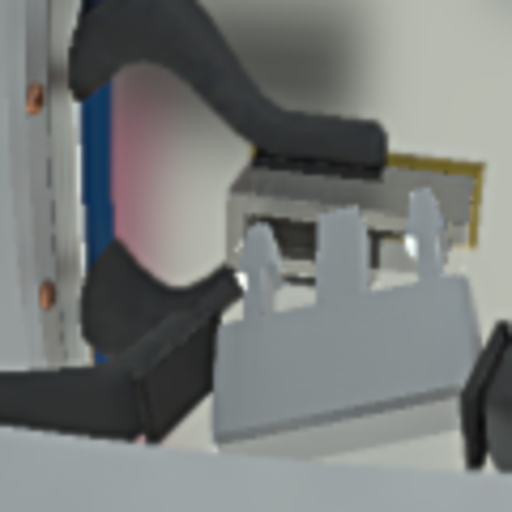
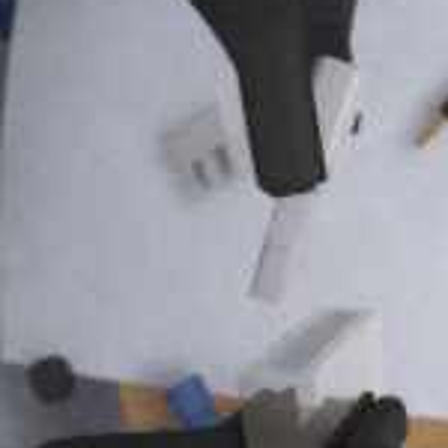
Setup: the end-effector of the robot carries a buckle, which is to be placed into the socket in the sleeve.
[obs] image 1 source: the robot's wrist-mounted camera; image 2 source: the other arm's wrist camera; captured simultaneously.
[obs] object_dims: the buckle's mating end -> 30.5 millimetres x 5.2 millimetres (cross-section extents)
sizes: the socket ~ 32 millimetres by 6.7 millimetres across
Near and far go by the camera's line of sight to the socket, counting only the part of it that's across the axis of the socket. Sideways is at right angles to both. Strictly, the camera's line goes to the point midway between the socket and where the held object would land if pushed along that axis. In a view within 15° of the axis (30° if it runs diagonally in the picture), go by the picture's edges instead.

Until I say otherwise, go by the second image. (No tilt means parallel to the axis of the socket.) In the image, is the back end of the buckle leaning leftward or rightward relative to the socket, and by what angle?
Rightward, 21°
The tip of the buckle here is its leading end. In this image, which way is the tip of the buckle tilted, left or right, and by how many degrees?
Left, 21 degrees
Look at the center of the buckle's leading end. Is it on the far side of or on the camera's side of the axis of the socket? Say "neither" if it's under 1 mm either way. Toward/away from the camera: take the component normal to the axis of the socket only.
far side
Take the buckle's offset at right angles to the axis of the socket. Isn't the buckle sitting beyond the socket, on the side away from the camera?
Yes
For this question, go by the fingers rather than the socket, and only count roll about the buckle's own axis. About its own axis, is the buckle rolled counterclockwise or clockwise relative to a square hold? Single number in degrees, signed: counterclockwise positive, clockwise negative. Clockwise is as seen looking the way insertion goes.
3
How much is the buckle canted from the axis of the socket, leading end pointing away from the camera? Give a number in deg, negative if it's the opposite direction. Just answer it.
-3
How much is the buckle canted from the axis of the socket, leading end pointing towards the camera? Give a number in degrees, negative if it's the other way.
3
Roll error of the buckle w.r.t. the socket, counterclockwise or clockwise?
counterclockwise
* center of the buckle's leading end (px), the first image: [342, 220]
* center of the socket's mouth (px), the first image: [342, 245]
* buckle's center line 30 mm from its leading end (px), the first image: [347, 385]
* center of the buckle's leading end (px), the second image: [273, 288]
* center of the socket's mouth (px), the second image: [316, 337]
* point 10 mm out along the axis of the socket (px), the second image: [311, 279]
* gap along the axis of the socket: 8.1 mm
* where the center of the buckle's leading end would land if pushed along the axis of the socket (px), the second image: [277, 333]
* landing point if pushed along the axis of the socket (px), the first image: [351, 199]
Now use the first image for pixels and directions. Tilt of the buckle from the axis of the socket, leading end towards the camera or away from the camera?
towards
